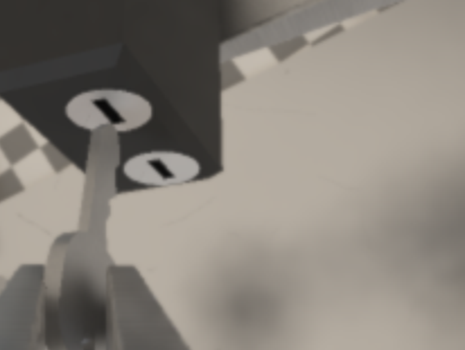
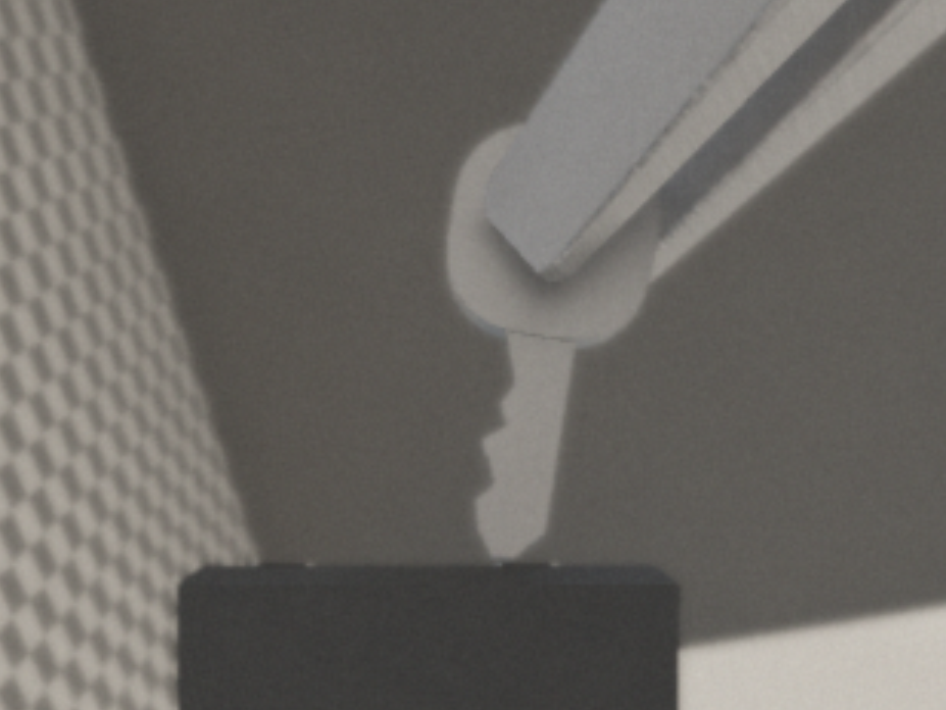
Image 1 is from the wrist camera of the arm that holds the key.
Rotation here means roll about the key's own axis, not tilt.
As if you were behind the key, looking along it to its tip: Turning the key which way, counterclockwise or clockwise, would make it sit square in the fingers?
clockwise
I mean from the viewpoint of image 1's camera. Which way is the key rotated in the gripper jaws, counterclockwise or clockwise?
counterclockwise
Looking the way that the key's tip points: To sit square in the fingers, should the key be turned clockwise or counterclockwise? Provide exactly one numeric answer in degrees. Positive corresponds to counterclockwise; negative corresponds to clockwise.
-26
